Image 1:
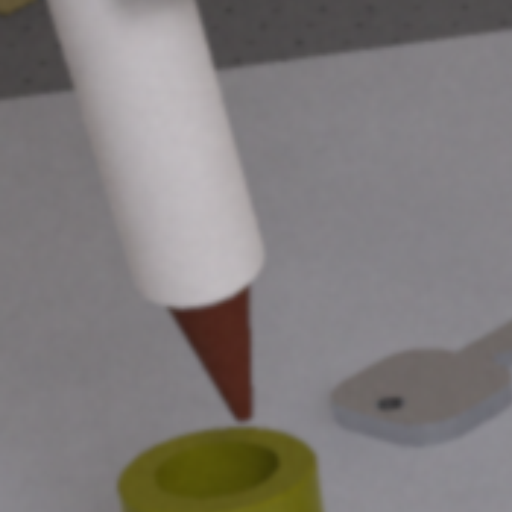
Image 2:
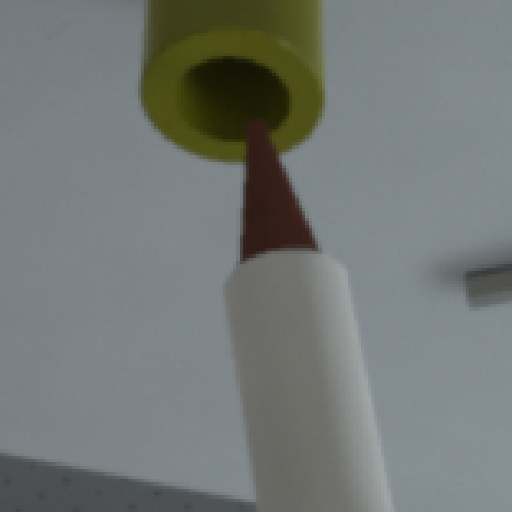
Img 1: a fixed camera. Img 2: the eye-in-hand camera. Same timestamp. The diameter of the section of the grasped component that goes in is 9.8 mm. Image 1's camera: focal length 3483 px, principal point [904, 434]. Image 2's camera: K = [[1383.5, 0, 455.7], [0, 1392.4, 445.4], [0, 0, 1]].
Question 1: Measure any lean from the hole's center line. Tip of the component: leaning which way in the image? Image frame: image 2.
Left

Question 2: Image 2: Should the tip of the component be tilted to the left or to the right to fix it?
The tip should be tilted to the right.

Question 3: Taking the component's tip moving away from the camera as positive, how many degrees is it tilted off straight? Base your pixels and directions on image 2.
-11°

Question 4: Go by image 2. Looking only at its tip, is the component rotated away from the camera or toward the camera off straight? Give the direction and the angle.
Toward the camera, 11°

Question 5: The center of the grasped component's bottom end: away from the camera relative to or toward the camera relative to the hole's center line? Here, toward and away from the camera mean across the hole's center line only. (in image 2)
Toward

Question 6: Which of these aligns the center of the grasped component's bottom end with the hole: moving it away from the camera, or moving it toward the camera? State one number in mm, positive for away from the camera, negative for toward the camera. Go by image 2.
2.8

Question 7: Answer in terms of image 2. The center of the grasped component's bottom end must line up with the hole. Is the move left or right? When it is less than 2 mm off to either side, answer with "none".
Left

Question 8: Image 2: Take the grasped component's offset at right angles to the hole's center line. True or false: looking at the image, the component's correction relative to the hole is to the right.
False
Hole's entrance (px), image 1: [217, 469]
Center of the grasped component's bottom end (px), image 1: [243, 416]
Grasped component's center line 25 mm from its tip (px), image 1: [188, 228]
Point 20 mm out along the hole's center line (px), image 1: [191, 297]
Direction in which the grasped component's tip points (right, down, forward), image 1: [0.10, 0.76, 0.64]
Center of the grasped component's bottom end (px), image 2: [255, 124]
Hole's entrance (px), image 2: [233, 101]
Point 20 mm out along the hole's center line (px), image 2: [229, 233]
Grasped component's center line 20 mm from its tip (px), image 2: [284, 282]
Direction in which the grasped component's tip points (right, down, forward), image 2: [-0.20, -0.92, 0.33]
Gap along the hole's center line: 6.3 mm
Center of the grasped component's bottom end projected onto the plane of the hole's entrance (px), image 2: [256, 84]
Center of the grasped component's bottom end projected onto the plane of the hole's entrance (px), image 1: [251, 469]
